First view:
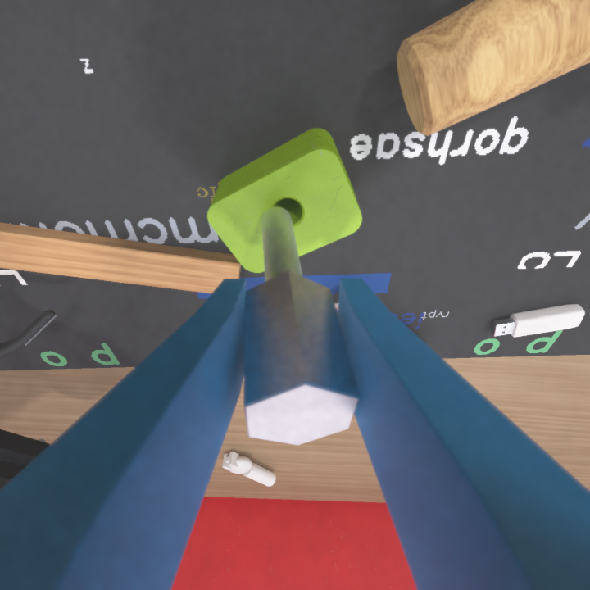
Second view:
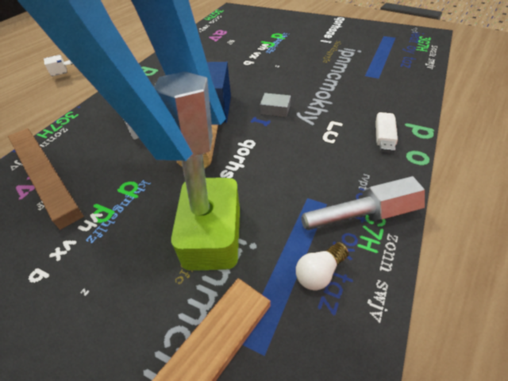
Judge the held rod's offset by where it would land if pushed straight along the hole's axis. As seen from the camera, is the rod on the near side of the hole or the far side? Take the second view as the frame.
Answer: near
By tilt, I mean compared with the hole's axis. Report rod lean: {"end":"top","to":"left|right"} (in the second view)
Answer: {"end":"top","to":"right"}
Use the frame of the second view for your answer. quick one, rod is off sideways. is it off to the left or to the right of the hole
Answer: to the left
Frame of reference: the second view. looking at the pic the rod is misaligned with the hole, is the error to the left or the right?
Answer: to the left
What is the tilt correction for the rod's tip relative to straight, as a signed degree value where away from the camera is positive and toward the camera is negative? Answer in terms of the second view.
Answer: +4°
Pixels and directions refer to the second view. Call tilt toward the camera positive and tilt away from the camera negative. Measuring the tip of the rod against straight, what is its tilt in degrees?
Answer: +4°
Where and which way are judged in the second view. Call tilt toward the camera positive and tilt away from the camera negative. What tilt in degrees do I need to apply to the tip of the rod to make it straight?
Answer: -4°
